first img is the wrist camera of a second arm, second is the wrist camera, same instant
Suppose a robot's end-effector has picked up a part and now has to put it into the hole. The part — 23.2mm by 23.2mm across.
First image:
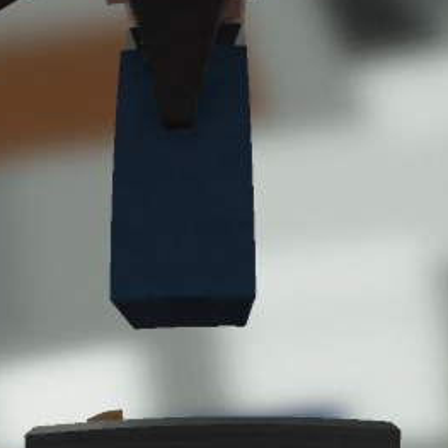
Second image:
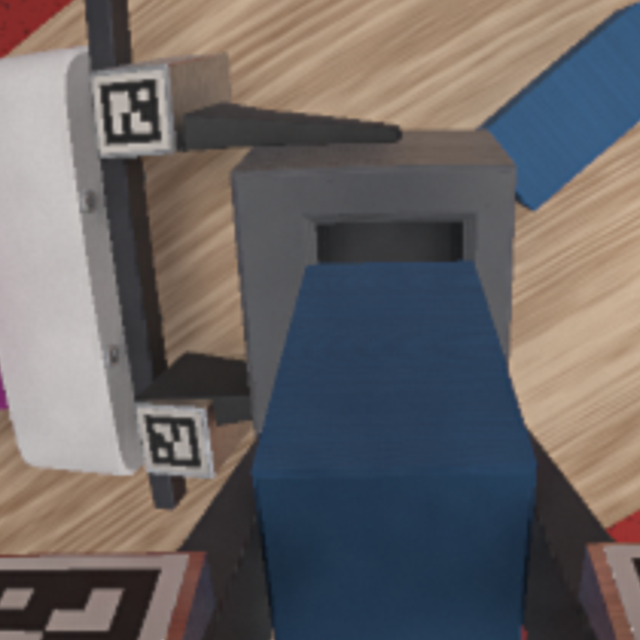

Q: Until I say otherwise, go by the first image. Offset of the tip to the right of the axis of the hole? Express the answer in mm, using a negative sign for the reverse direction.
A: -0.1
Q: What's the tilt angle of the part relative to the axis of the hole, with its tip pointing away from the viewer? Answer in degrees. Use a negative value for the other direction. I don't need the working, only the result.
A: 0.0
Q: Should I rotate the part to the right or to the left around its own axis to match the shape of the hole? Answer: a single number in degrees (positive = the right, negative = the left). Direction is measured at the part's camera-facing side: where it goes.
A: 0.0
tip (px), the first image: (186, 315)
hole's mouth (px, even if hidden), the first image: (188, 420)
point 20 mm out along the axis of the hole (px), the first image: (186, 313)
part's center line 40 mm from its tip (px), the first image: (185, 136)
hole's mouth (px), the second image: (390, 294)
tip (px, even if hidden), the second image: (391, 337)
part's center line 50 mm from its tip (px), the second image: (395, 536)
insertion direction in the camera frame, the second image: [-0.01, -0.55, 0.84]
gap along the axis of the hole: 19.8 mm
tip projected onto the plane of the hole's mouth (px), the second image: (390, 294)
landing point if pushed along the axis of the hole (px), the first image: (188, 420)
